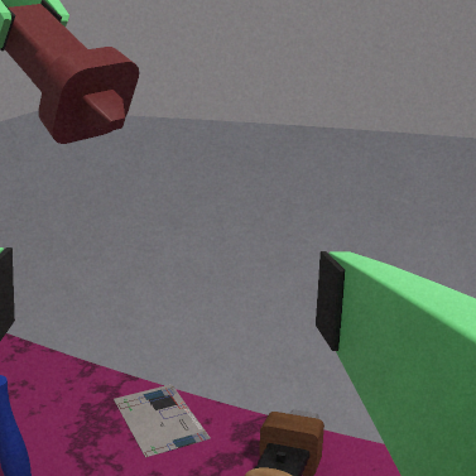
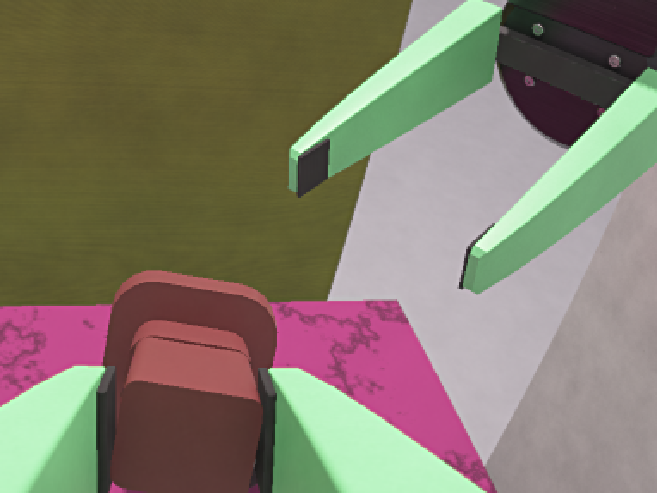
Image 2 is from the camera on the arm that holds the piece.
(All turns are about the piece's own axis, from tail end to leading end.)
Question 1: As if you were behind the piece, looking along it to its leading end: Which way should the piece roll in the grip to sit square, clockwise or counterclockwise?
Counterclockwise
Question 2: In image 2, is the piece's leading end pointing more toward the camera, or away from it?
Away
